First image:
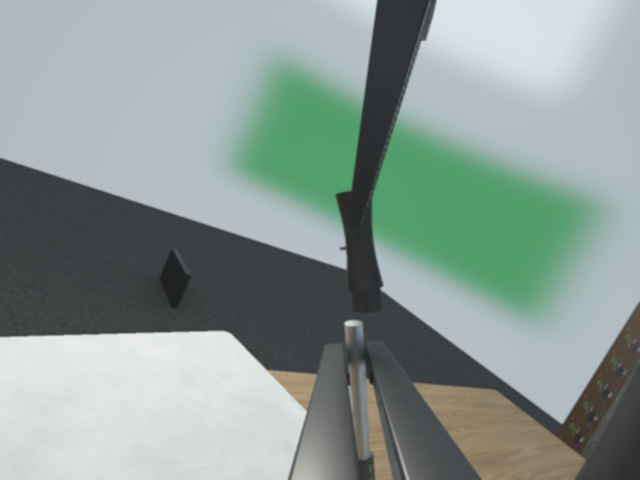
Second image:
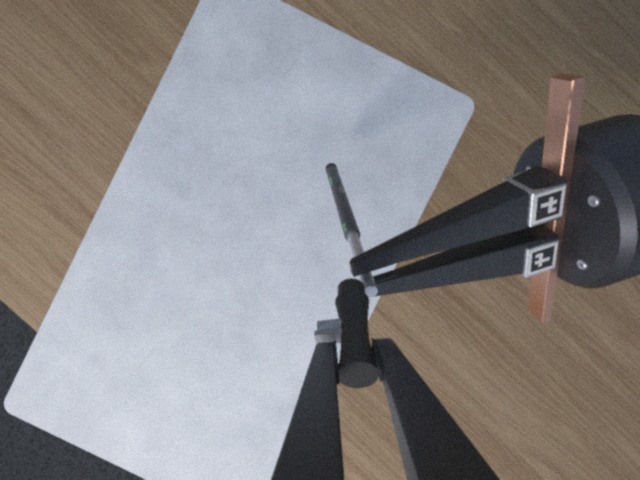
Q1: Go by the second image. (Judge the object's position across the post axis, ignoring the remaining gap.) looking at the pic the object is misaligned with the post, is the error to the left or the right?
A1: to the left
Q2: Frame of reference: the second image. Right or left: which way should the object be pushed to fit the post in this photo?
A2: It should be pushed to the right.
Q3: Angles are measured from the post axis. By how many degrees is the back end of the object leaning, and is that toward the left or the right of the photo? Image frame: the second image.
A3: 7°, toward the left.
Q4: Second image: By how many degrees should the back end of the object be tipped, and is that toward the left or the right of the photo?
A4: 7°, toward the right.
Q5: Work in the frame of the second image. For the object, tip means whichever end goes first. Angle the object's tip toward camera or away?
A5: away
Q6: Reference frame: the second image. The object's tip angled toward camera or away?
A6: toward
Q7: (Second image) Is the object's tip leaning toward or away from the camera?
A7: It's leaning toward the camera.
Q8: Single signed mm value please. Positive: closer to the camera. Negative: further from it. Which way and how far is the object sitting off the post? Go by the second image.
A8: 6.5
